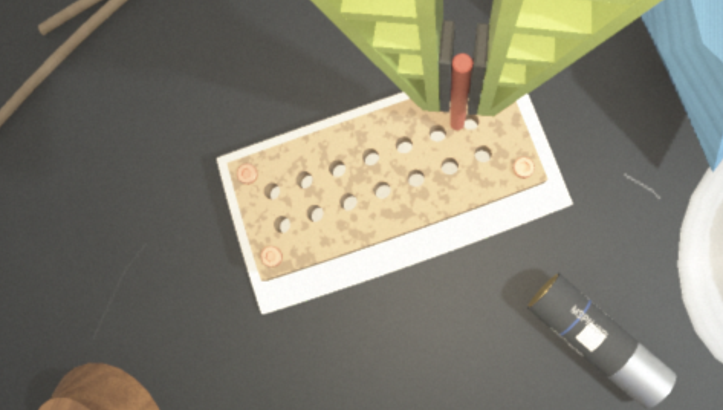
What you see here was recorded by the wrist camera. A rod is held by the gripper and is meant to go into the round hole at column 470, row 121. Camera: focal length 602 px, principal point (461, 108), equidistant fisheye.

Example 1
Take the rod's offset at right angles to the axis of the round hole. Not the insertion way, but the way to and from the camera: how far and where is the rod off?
1.4 mm too close to the camera

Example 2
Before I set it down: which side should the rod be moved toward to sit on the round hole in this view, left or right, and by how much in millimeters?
Right, 3.7 millimeters

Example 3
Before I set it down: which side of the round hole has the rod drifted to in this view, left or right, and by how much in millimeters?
Left, 3.7 millimeters

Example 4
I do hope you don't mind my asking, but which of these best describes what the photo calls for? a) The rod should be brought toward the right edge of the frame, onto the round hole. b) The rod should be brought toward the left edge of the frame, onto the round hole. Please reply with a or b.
a
